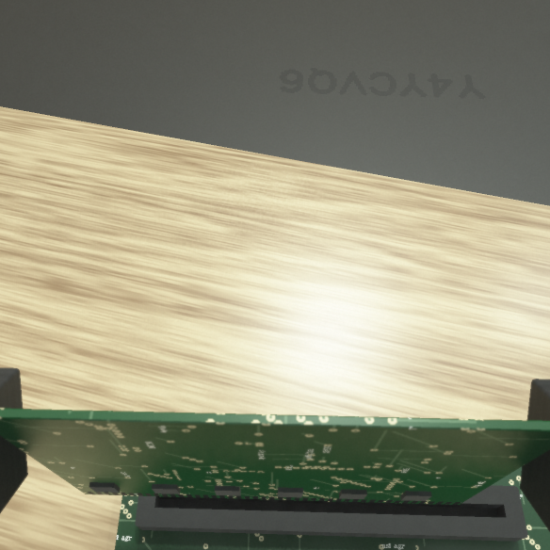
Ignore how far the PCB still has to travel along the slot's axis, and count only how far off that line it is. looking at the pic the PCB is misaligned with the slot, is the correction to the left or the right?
to the right
